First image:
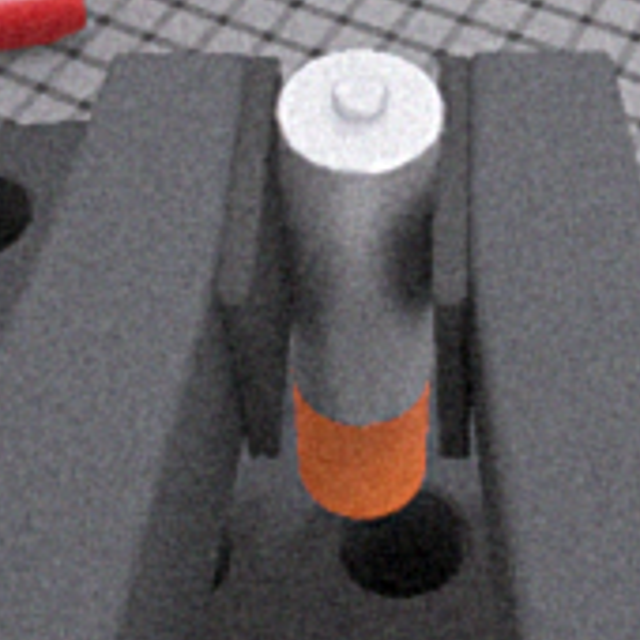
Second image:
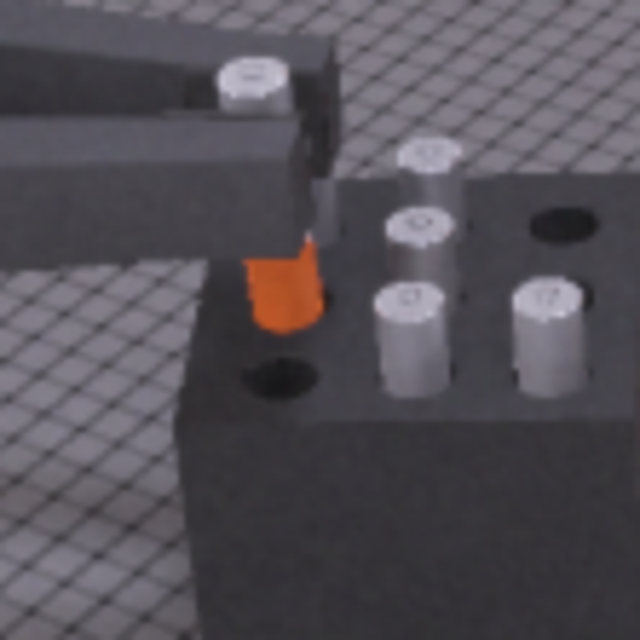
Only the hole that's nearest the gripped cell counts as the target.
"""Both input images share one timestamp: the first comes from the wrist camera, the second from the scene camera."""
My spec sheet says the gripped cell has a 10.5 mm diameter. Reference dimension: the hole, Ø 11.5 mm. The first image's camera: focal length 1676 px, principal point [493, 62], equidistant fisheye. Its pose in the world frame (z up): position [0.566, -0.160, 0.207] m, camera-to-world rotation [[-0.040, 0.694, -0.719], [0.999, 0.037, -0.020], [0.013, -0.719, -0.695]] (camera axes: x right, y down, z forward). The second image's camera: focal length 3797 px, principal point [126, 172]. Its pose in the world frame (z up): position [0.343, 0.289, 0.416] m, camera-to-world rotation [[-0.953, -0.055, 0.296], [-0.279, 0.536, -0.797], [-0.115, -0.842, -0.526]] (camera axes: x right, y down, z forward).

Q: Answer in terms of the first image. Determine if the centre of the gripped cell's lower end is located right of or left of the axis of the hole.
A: Left

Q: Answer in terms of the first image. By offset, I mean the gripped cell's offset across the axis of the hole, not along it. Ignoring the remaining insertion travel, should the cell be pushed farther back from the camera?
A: No.

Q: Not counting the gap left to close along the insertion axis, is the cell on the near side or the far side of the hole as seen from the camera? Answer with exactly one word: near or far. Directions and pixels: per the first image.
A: far

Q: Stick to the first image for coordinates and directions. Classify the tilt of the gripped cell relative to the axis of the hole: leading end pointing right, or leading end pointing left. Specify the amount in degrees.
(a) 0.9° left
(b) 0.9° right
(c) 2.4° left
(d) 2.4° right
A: c
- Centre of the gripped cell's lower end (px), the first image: [362, 465]
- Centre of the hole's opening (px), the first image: [401, 538]
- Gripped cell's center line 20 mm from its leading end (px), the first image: [360, 327]
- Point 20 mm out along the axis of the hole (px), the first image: [393, 413]
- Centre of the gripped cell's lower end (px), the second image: [288, 312]
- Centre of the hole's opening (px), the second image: [282, 376]
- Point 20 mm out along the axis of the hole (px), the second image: [270, 269]
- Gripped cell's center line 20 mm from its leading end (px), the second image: [272, 206]
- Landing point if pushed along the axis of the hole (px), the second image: [294, 365]
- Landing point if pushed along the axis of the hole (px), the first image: [367, 525]

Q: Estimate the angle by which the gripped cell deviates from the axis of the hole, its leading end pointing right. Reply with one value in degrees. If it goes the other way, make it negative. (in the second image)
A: 1.8

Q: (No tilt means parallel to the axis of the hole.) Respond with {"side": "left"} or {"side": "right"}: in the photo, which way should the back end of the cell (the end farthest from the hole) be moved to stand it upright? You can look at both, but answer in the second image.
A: {"side": "right"}
